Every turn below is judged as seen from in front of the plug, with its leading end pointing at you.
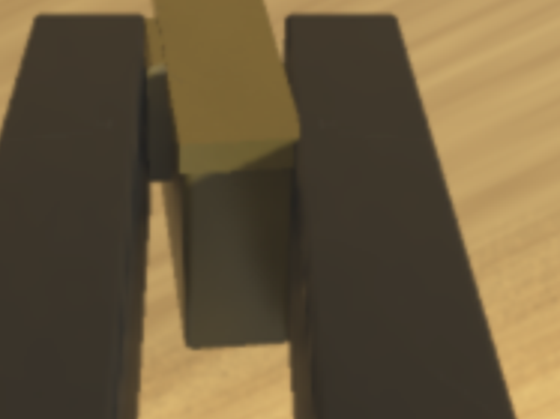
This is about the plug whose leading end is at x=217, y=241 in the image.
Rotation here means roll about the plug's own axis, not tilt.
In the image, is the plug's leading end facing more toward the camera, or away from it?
away
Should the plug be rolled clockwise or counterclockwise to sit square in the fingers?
counterclockwise
